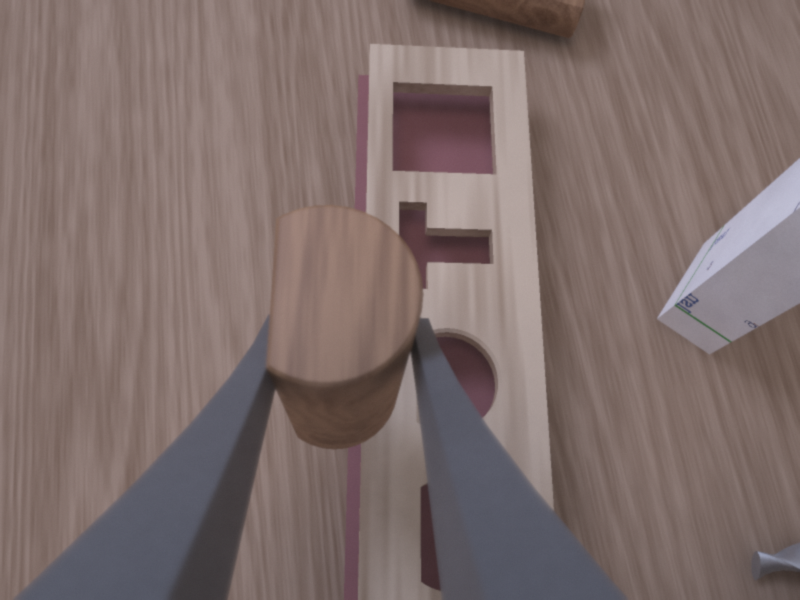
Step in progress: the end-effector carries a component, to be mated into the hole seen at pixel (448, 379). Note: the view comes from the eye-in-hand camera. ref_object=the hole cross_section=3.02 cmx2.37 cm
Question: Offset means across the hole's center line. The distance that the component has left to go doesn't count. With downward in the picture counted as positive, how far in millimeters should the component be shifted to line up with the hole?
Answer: -11.3 mm
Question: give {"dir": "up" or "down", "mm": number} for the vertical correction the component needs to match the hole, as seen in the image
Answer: {"dir": "up", "mm": 11.3}
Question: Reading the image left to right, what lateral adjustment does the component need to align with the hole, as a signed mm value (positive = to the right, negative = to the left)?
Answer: +32.4 mm
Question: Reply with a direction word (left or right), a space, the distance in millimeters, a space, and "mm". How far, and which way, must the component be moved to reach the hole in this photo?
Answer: right 32.4 mm
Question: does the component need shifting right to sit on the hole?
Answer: yes
